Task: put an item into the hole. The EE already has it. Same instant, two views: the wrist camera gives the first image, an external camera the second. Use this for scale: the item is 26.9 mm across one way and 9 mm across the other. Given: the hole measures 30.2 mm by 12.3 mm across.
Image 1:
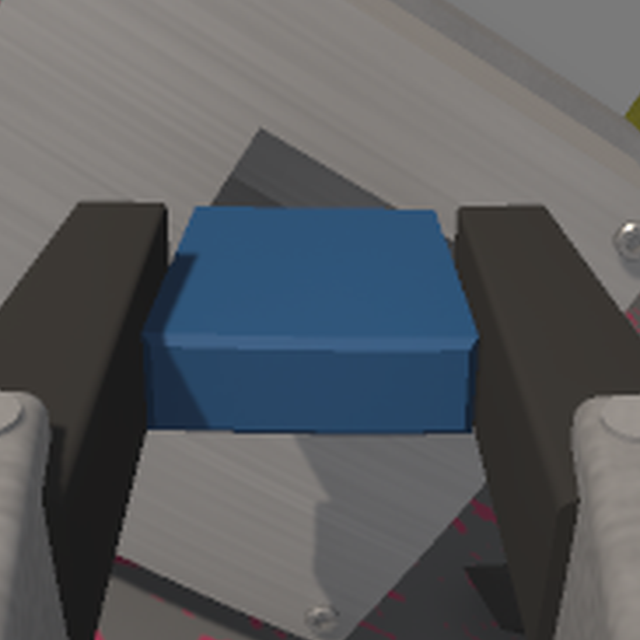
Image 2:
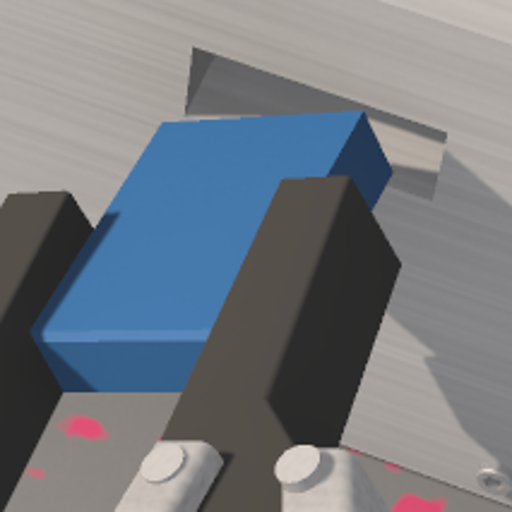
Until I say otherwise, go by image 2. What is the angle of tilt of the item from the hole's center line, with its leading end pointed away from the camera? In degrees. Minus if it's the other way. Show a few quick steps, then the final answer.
If it were straight, the item would be seen about 51° from end-on
It's seen about 49° from end-on
Its tail end leans 51 - 49 = 2° toward the camera, so its leading end points away from the camera
So: 2

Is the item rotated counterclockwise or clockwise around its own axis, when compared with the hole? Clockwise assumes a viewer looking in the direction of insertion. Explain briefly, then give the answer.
Across its leading end, its midline runs from (266, 117) to (290, 166)
Matched to the hole, that would run from (282, 120) to (274, 164)
So it's rolled about 32° counterclockwise
So: counterclockwise

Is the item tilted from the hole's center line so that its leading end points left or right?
right

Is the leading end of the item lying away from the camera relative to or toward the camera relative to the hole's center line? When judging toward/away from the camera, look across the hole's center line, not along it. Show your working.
Image 2: leading end at (278, 142), hole at (313, 124)
Image 1: leading end at (314, 243), hole at (343, 235)
Let g be the gap along the axis, d the offset away from image 2's camera, and s the offset to the right in image 2
s ≈ -2.6 mm
In image 2 it looks 3.5 mm out along the axis: 0.78 g + 0.63 d = 3.5
In image 1 it looks -3.4 mm across the axis (right is positive): -0.73 d + 0.68 s = -3.4
Solving: g = 2.7 mm, d = 2.2 mm
So: away
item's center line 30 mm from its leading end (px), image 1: (310, 357)
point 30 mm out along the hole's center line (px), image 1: (354, 366)
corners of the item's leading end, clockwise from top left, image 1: (203, 210), (426, 213), (424, 274), (204, 271)
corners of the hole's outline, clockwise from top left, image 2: (192, 46), (447, 132), (432, 201), (184, 115)
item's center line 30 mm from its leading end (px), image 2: (170, 324)
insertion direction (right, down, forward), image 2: [0.37, -0.67, 0.64]
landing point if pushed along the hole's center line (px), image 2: (286, 124)
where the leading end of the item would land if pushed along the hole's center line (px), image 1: (314, 234)

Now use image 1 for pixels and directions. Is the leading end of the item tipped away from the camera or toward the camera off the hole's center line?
away

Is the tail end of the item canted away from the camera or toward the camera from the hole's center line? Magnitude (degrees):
toward, 5°

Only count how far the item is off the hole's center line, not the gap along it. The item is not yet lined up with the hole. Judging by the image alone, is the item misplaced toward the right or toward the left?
Toward the left

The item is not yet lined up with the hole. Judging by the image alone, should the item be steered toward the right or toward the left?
Toward the right
